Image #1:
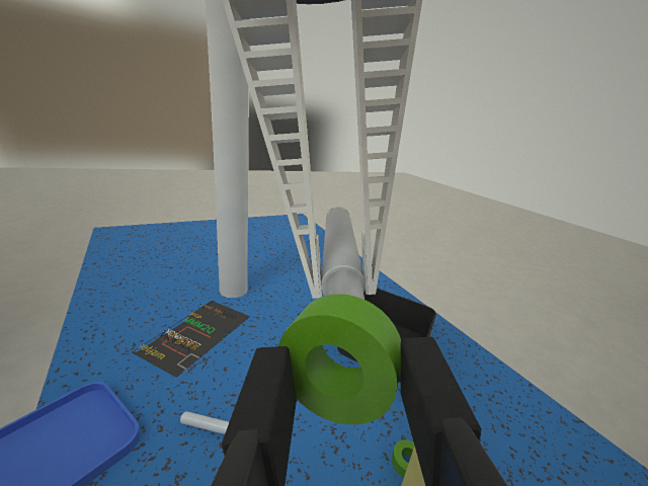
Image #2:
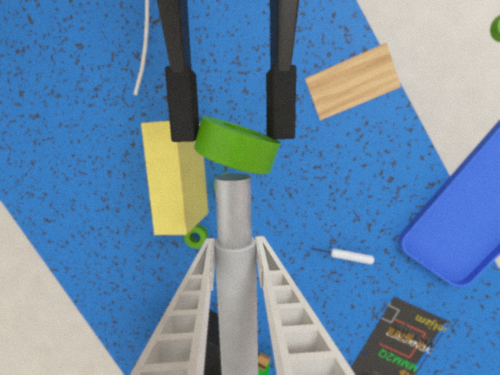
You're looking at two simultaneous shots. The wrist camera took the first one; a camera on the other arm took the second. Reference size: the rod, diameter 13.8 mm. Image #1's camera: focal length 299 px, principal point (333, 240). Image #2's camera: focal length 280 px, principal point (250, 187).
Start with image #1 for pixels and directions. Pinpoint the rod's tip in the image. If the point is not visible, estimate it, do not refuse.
(346, 328)
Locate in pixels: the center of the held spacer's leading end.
(347, 344)
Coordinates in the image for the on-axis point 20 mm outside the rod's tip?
(350, 379)
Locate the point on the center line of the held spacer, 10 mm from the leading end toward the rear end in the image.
(335, 367)
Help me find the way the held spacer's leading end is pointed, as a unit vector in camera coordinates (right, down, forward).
[0.33, -0.27, 0.91]
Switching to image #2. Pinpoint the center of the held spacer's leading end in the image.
(232, 159)
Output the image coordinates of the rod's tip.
(232, 176)
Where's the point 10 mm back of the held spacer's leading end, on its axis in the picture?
(240, 133)
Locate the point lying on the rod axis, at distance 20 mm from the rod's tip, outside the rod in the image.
(230, 123)
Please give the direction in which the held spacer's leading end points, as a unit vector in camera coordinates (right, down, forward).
[-0.31, 0.91, 0.27]
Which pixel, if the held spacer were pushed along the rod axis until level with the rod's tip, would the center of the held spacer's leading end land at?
(233, 176)
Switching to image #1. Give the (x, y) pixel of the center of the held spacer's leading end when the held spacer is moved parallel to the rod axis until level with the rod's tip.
(346, 329)
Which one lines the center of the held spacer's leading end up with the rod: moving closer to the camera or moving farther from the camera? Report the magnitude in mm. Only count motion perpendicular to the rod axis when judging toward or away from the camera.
closer, 0.4 mm
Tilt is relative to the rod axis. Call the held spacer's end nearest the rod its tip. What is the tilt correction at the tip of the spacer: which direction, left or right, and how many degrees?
Left, 19°
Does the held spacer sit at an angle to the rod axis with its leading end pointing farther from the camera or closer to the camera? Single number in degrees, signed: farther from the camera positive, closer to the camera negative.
+4
